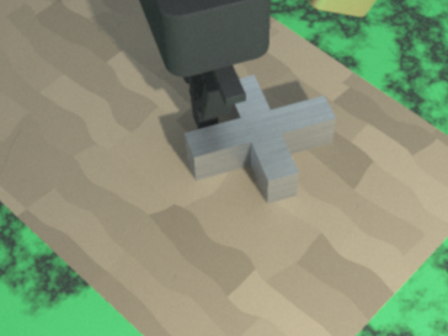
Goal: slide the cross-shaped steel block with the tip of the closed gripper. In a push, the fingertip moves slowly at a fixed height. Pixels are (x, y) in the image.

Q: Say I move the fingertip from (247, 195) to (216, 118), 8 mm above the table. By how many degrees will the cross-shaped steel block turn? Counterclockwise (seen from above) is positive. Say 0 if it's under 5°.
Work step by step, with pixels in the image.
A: In the image, it goes mostly up.
The center of mass is at (260, 137). Projected to the push's height, it's at (260, 142).
The push's line passes left of the center of mass.
Pushing up, left of the center of mass, turns it clockwise.
Answer: -44
